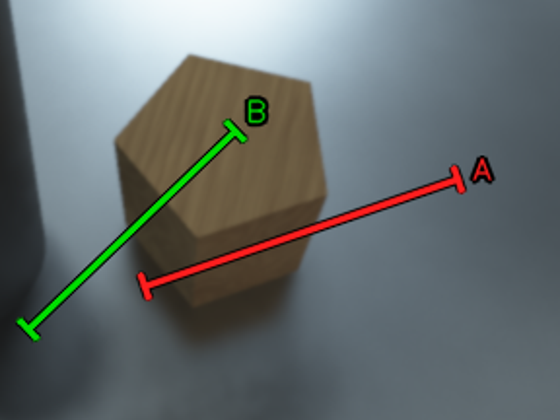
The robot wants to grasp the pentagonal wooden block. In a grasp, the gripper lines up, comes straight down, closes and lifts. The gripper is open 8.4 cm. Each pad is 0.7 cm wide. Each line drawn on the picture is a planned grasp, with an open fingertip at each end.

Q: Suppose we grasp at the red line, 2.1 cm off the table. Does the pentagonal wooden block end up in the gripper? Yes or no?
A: No
